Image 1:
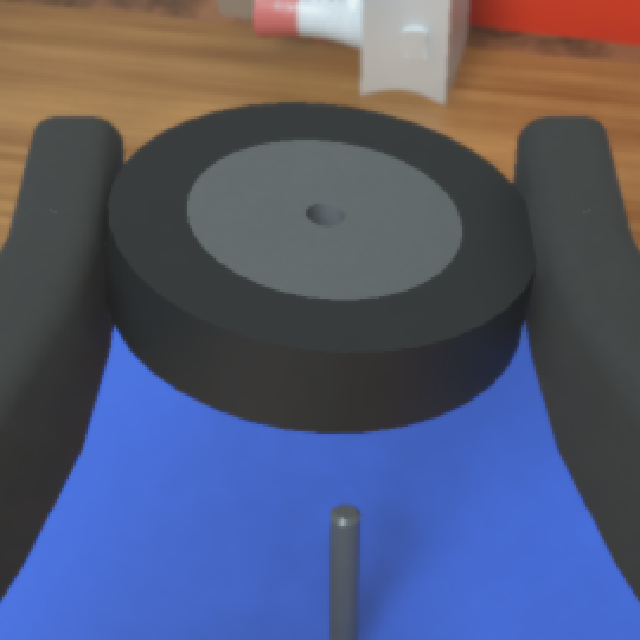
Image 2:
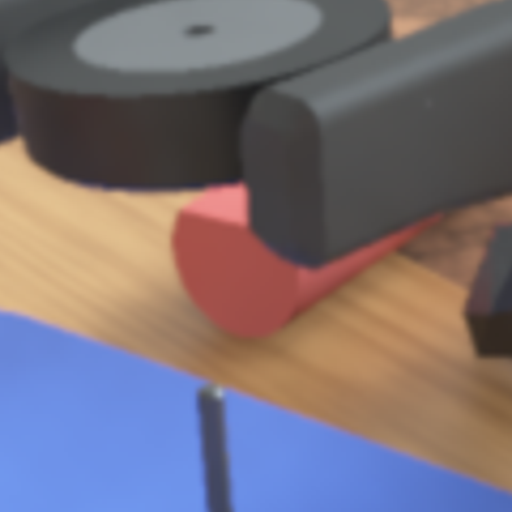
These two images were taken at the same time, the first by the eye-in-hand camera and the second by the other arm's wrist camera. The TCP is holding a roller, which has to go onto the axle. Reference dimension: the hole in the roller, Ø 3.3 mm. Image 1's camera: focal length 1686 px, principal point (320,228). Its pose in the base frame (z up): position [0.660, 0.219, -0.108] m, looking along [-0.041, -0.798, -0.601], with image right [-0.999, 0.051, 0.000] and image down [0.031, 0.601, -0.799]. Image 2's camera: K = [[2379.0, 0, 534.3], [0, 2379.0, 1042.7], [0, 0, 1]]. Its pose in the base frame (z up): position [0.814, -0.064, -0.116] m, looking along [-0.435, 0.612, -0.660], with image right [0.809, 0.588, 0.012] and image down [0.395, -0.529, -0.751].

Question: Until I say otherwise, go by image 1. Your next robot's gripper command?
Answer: Swing the roller's upper end 6° left, pivoting on its leading end. Shift the roller 2.9 mm right and 0.7 mm farther from the camera. Then slide it straight on.
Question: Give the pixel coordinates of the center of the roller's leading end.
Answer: (314,298)
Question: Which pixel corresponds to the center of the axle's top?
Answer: (345,511)
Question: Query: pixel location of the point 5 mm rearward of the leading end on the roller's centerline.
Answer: (320,252)
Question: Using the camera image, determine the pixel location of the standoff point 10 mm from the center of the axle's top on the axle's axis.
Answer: (346,436)
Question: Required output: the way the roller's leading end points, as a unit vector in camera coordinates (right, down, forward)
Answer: [-0.10, 0.81, 0.57]
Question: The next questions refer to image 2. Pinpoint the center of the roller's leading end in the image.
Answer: (214,128)
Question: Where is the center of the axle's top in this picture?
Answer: (209,387)
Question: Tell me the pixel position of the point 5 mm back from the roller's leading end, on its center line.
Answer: (205,74)
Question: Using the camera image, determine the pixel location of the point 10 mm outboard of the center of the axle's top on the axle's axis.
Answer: (201,295)
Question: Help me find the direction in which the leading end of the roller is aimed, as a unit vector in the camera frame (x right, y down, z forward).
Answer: [0.08, 0.77, 0.63]
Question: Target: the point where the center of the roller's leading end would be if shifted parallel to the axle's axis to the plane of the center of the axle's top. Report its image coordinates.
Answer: (234,393)
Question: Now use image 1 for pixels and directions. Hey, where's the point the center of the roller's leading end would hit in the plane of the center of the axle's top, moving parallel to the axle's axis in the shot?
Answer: (315,516)
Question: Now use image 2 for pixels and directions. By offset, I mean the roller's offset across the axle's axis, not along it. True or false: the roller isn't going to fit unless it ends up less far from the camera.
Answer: False
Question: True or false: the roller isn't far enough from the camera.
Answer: True
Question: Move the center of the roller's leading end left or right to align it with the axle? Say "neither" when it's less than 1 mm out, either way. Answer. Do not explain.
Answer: left
